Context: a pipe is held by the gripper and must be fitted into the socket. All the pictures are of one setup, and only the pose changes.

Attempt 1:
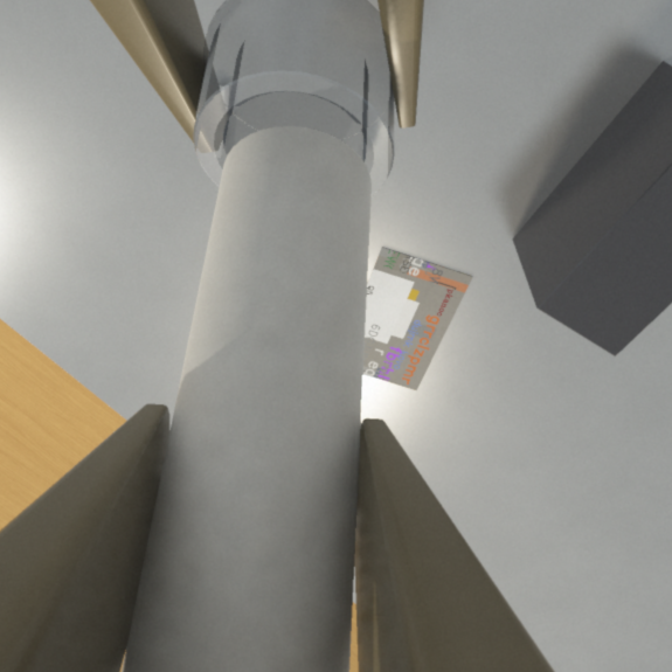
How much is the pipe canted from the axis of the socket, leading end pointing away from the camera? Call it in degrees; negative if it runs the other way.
+2
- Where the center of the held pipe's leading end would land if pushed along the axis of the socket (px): (301, 148)

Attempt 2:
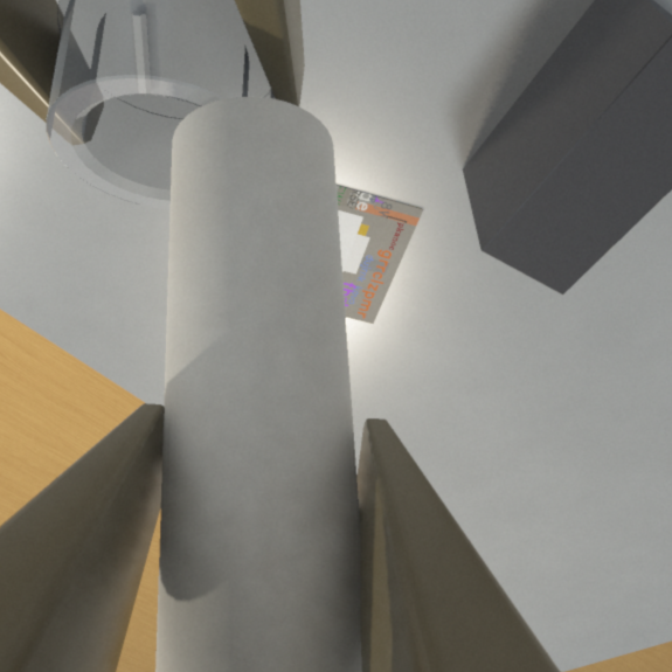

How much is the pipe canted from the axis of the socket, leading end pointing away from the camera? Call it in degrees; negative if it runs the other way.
+1
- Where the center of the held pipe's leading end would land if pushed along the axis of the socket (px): (254, 144)

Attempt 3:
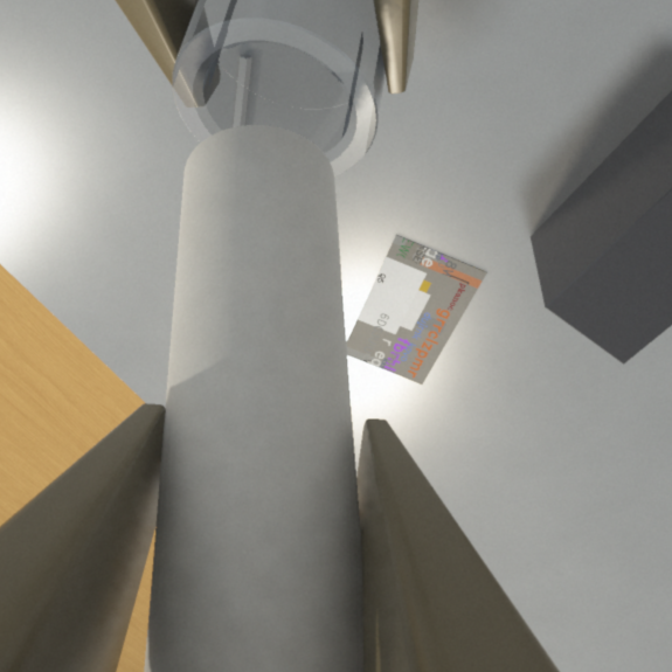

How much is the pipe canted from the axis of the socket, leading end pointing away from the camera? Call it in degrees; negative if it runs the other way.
+5
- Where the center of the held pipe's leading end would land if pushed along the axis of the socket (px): (273, 132)

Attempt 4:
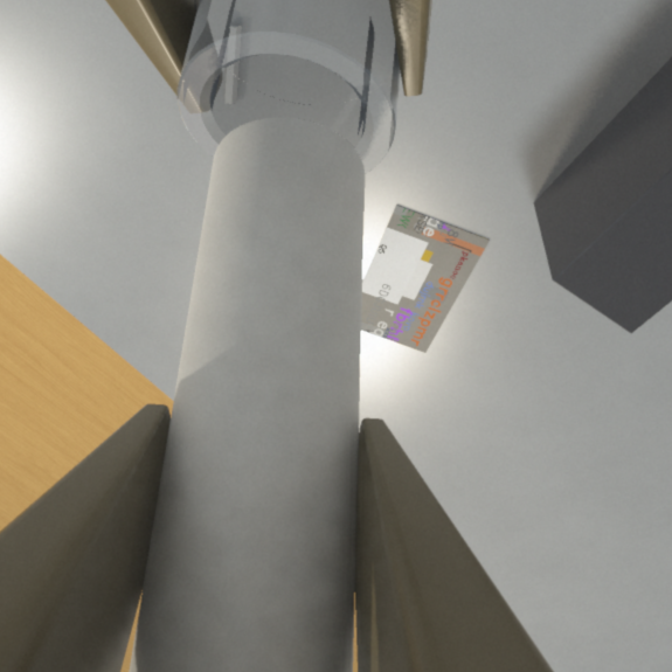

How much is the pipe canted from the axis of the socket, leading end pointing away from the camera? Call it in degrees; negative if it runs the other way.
+5
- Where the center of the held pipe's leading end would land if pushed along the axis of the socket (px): (294, 145)

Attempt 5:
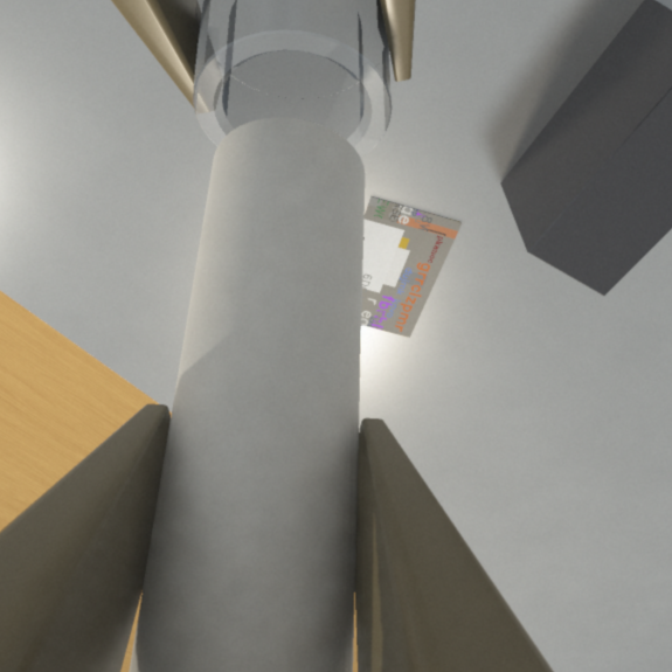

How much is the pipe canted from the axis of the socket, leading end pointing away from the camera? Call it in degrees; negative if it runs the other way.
+3
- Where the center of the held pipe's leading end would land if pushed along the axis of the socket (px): (292, 102)

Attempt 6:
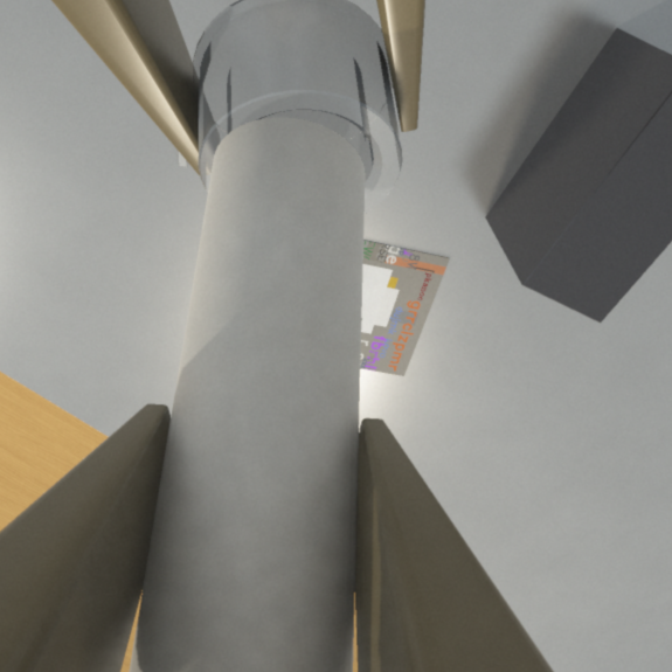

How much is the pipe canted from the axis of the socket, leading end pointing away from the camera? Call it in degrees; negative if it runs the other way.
0
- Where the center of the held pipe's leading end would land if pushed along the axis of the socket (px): (288, 155)

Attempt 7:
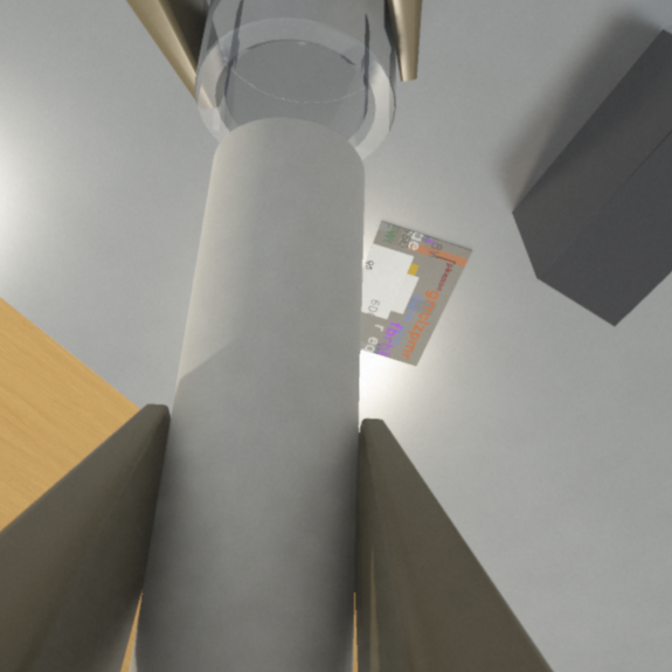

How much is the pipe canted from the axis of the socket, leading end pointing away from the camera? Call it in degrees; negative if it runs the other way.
0
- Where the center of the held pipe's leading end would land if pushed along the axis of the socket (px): (296, 108)
